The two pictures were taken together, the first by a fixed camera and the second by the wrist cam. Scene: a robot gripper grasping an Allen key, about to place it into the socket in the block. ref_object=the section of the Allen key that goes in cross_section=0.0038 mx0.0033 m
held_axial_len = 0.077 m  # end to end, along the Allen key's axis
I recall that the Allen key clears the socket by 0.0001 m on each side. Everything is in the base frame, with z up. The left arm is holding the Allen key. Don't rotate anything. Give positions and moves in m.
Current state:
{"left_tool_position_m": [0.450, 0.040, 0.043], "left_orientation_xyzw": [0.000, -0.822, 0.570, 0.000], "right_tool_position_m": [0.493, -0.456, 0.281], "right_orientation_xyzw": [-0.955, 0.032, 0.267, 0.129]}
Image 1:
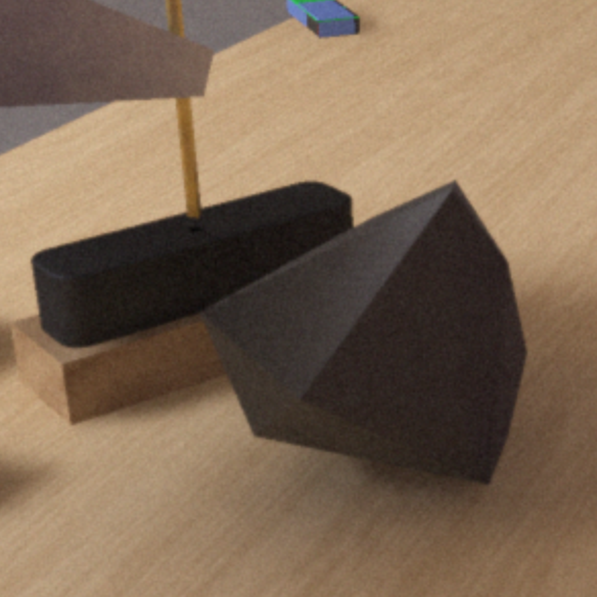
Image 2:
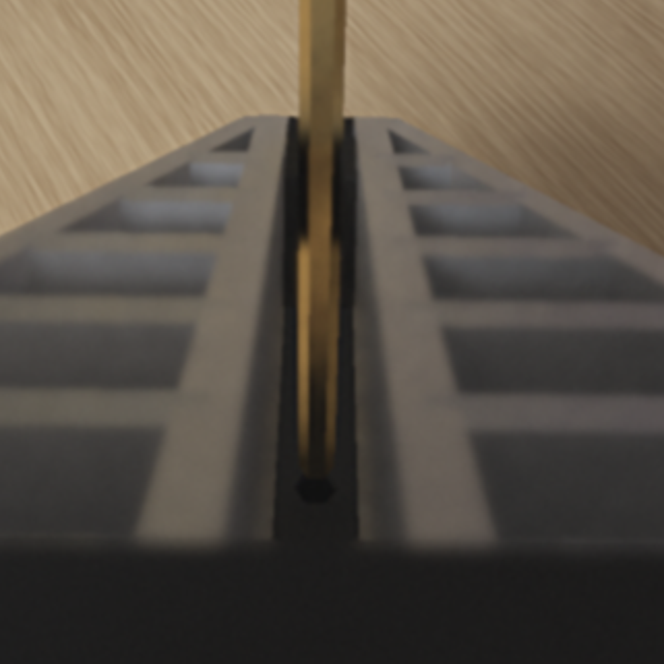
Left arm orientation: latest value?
[0.000, -0.822, 0.570, 0.000]
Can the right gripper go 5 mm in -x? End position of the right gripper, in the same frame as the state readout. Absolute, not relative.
[0.488, -0.456, 0.281]
